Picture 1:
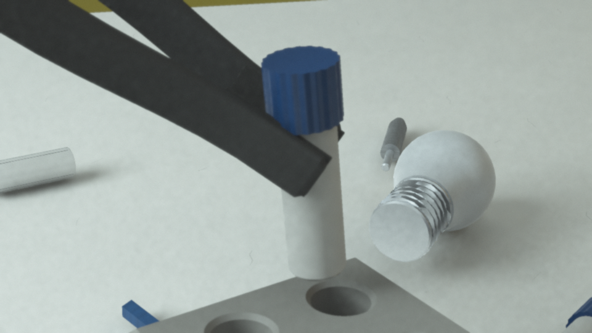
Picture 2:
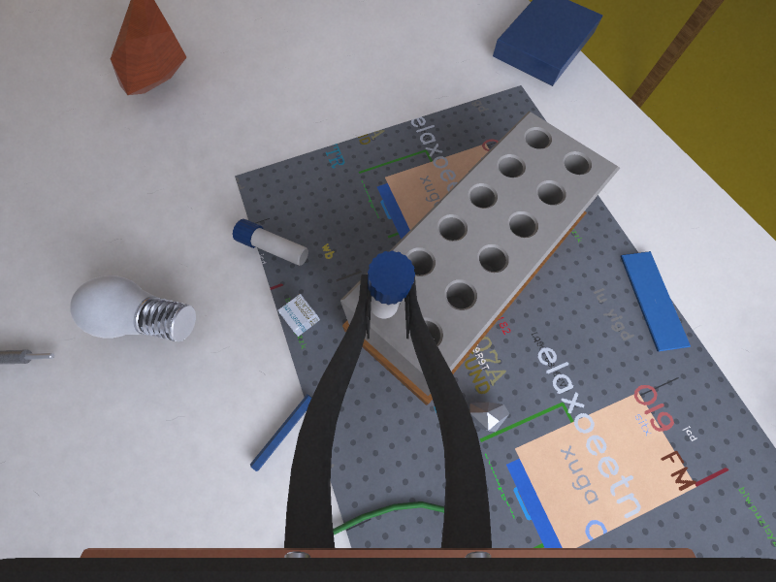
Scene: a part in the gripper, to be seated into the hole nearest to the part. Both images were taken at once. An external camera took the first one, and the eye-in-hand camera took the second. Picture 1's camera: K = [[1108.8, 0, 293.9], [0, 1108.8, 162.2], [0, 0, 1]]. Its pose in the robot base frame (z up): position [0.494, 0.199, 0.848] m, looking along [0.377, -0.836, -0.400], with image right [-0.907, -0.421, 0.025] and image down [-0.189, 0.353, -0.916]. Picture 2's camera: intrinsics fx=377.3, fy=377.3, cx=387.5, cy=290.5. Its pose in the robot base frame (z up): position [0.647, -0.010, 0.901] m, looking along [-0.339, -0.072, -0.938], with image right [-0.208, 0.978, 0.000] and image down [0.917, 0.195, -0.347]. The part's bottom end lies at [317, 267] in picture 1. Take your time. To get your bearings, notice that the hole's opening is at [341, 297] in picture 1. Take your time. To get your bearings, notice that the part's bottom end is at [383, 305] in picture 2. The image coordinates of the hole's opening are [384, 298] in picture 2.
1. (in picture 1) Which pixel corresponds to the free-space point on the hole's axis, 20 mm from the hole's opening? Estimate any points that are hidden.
[344, 226]
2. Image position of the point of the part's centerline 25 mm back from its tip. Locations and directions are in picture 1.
[310, 177]
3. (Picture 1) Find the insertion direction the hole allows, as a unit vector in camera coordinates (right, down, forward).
[-0.02, 0.92, 0.40]
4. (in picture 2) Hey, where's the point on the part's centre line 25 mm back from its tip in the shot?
[386, 293]
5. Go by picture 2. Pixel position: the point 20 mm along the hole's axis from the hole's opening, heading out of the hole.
[384, 285]
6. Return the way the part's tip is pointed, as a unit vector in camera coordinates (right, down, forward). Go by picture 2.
[-0.06, 0.26, 0.96]
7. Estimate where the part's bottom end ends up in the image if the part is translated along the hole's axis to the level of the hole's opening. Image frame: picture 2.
[384, 309]
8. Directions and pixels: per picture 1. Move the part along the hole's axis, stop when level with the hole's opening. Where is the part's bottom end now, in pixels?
[316, 293]
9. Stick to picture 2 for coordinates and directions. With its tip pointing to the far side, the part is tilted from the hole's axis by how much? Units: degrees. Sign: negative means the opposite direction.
+5
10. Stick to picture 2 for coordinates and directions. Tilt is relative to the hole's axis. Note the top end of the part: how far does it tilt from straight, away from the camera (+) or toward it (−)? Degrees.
-5°
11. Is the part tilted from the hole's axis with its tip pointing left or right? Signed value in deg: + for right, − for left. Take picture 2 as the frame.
-3
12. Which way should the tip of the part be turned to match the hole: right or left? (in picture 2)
Right
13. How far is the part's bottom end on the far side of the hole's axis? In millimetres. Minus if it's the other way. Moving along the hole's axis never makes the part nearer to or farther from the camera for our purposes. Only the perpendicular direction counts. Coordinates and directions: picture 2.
-6.3
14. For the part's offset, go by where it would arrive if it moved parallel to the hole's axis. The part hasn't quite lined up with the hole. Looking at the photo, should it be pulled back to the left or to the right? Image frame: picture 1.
It should be pulled back to the right.
